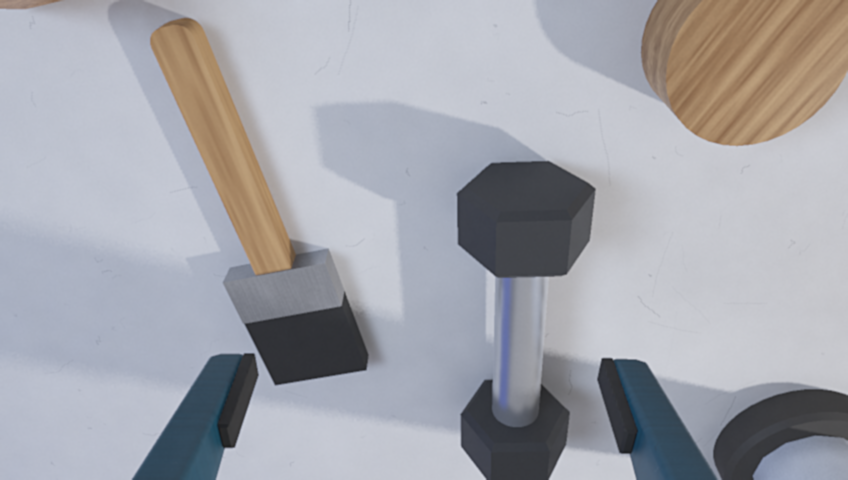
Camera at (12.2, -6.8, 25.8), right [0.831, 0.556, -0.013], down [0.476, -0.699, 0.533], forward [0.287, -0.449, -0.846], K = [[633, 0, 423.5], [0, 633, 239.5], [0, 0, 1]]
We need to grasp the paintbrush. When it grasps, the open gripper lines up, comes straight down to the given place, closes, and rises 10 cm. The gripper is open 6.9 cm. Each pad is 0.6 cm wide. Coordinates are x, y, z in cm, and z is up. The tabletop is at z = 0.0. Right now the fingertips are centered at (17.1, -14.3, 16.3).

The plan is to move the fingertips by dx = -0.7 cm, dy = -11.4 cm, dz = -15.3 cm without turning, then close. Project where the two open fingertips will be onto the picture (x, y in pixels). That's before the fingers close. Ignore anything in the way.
(216, 280) and (358, 282)

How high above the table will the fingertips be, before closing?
1.0 cm

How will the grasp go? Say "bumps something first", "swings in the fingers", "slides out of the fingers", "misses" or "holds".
holds

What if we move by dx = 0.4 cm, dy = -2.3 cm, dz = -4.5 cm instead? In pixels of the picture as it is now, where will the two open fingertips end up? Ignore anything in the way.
(273, 307) and (518, 310)

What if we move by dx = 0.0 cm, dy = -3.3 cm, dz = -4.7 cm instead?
(245, 320) and (485, 323)

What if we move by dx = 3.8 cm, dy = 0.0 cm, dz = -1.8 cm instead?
(415, 377) and (699, 381)

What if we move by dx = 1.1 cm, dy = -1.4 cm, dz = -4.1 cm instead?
(307, 309) and (561, 312)
